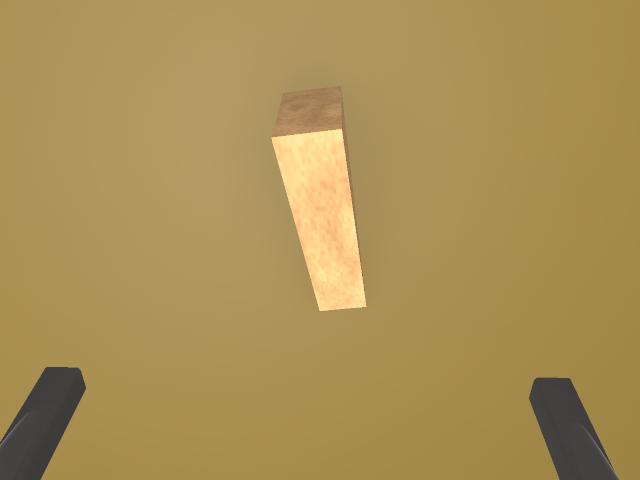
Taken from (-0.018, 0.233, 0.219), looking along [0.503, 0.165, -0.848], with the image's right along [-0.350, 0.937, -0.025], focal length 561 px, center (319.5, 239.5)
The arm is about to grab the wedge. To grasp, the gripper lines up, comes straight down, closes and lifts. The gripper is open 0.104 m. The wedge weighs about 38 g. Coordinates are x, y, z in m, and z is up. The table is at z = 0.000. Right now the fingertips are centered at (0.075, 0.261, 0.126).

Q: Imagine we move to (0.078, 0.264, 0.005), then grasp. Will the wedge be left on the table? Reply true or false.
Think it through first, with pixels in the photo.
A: Open fingertips: (198, 173) and (446, 177)
Their height above the table: 0.005 m
Way in: clear.
The fingers overlap it by 0.029 m from their tips.
Width at the pads: 0.023 m
Once gripped, the pads press on it about 5° from head-on.
Weight: about 38 g
Center of mass: (323, 194), 0.003 m horizontally from the middle of where it's gripped
The pads can hold that.
Answer: false

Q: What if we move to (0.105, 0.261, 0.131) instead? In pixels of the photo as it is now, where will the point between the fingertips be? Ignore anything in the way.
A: (265, 474)

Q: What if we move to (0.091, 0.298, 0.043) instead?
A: (390, 274)

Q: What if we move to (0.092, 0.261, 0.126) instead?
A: (282, 429)

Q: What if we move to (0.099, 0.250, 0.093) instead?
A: (247, 341)

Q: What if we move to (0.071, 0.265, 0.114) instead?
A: (326, 340)
